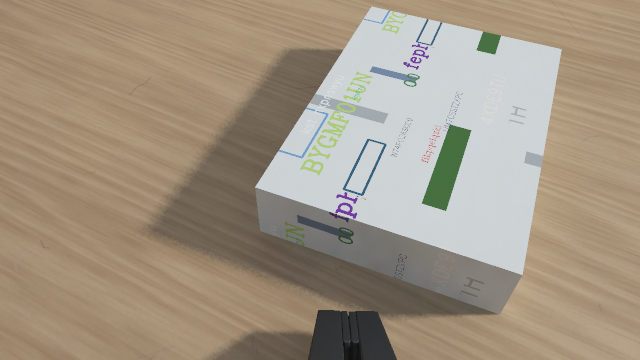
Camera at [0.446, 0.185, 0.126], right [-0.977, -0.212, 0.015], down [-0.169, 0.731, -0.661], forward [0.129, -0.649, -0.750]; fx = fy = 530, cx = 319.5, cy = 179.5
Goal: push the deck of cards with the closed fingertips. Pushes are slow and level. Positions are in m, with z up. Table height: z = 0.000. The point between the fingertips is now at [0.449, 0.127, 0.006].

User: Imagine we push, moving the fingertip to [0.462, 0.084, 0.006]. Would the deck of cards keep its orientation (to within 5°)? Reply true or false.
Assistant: false

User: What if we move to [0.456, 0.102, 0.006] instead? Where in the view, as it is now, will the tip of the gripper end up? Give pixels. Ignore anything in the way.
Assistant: [339, 239]
